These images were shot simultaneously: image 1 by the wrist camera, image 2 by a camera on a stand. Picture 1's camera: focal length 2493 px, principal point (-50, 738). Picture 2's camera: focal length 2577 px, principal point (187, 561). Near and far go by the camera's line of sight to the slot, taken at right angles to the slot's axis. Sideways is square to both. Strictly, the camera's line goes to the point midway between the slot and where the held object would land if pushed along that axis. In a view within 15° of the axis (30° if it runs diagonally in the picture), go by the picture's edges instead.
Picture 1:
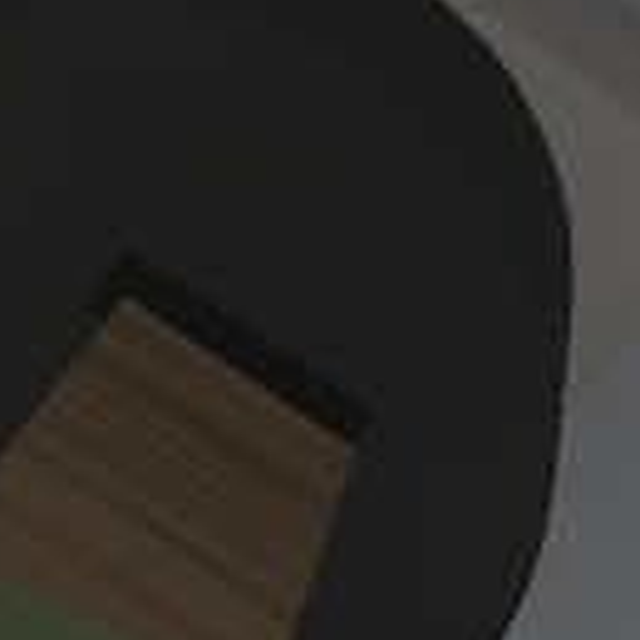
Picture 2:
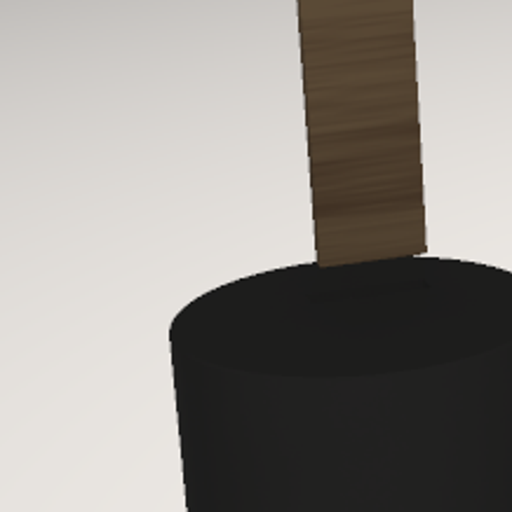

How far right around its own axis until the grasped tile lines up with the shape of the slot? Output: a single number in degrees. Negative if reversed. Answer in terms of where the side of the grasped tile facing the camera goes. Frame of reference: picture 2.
0.0
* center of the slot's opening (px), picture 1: (229, 360)
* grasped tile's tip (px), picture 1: (227, 391)
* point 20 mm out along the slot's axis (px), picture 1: (174, 458)
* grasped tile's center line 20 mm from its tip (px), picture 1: (170, 497)
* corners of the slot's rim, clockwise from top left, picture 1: (124, 244), (375, 412), (331, 473), (84, 308)
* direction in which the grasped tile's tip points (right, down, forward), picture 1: [0.25, -0.40, 0.88]
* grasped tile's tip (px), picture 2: (371, 258)
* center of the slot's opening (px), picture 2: (368, 291)
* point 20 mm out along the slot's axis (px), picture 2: (359, 162)
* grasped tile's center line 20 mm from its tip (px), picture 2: (363, 128)
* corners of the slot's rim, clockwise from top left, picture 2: (305, 294), (423, 278), (431, 287), (311, 304)
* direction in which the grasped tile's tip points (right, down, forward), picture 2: [0.09, 0.91, 0.40]
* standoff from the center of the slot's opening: 5 mm
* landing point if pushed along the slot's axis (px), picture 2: (373, 290)
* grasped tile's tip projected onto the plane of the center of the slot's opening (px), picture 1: (239, 368)
